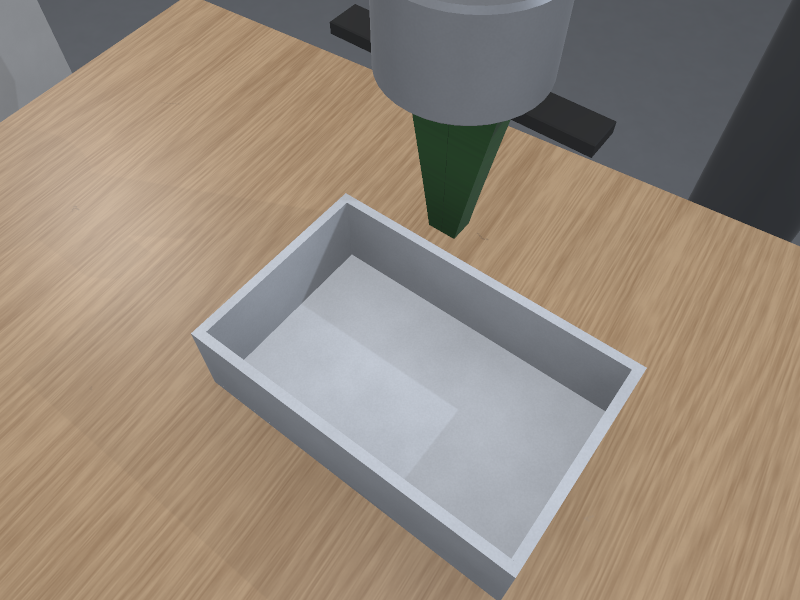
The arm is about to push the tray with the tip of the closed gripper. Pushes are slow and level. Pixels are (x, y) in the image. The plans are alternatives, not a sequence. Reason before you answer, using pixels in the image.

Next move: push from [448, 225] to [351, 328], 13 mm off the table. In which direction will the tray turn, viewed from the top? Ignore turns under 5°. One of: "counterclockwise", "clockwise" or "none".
Center of mass: [413, 382]
Looking along the push, its line passes 36 mm right of the center of mass.
Pushing on the right turns it counterclockwise.
Answer: counterclockwise

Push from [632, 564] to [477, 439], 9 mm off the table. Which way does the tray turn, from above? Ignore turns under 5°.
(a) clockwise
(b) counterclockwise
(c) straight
Center of mass: [413, 382]
The line of the push goes through the center of mass.
That leaves almost no lever to turn it.
Answer: c

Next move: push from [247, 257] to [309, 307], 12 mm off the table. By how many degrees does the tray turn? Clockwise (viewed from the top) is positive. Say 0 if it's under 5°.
Center of mass: [413, 382]
Looking along the push, its line passes 3 mm right of the center of mass.
That leaves almost no lever to turn it.
Answer: 0

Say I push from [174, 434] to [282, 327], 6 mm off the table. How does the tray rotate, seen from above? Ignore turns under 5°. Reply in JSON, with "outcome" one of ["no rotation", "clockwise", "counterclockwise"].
Center of mass: [413, 382]
Looking along the push, its line passes 64 mm left of the center of mass.
Pushing on the left turns it clockwise.
Answer: {"outcome": "clockwise"}

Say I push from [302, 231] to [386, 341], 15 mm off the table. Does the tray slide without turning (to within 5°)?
Center of mass: [413, 382]
Looking along the push, its line passes 1 mm left of the center of mass.
That leaves almost no lever to turn it.
Answer: Yes
